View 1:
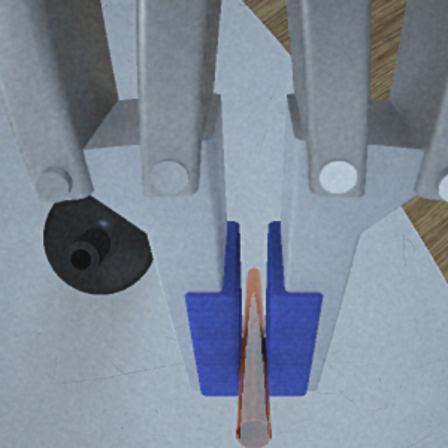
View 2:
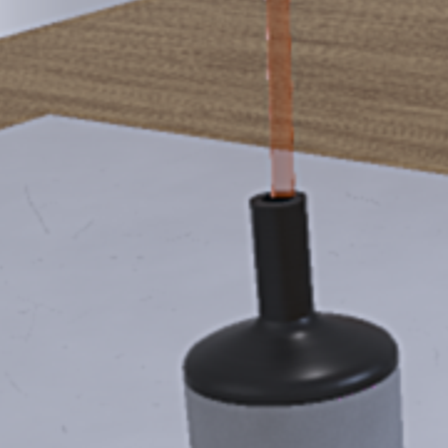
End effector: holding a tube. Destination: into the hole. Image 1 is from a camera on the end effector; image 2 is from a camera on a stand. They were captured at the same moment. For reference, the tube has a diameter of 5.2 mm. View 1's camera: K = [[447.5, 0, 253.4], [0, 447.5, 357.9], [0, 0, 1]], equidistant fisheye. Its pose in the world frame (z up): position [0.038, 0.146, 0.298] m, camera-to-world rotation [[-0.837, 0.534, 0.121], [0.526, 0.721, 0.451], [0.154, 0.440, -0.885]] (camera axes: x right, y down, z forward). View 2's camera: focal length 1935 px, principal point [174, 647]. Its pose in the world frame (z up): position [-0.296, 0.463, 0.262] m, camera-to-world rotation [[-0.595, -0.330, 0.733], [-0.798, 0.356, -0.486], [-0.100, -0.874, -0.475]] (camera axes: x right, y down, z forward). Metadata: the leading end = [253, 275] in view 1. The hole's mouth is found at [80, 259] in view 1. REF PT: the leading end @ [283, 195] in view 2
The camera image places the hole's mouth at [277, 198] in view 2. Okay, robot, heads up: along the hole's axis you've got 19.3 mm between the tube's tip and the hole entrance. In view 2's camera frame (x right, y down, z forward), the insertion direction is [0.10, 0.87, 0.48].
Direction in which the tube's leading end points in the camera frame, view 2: [0.05, 0.94, 0.33]
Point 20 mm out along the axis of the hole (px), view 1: [69, 272]
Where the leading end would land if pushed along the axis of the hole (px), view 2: [289, 278]

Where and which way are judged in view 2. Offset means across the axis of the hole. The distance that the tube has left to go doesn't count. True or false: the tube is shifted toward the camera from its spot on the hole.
True
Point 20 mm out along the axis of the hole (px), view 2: [271, 120]

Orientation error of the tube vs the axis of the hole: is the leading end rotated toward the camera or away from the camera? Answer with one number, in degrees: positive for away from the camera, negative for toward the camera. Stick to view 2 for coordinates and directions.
-9.2

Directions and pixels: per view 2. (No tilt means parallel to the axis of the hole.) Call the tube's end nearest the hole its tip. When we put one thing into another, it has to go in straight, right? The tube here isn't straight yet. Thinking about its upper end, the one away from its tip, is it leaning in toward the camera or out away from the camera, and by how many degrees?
Out away from the camera, 9.2 degrees.
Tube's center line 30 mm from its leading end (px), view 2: [279, 55]
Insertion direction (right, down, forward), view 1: [-0.15, -0.44, 0.88]
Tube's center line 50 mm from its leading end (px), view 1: [253, 316]
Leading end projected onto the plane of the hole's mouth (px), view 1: [246, 262]

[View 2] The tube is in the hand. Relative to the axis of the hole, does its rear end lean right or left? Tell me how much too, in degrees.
Right, 2.7°

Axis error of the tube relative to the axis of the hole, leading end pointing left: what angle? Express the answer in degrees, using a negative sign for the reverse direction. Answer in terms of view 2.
2.7

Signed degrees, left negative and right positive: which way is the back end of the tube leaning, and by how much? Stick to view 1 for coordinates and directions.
-8.8°

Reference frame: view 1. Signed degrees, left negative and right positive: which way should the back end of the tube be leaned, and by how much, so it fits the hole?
+8.8°
